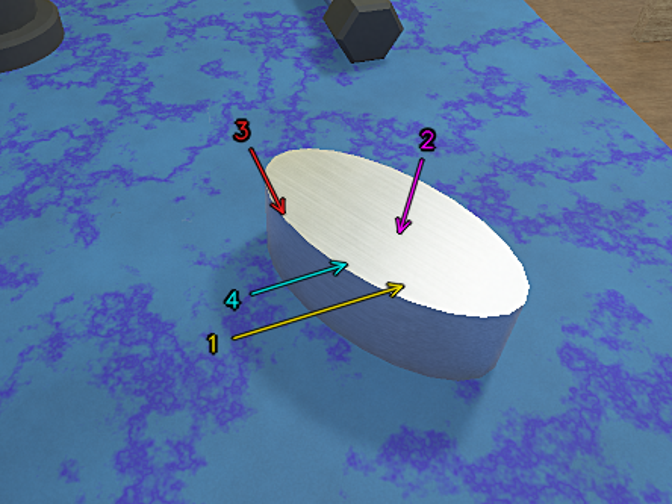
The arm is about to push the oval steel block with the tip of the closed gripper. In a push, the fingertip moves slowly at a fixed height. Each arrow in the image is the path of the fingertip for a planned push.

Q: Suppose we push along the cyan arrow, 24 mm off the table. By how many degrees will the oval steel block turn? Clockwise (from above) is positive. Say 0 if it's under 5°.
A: 0
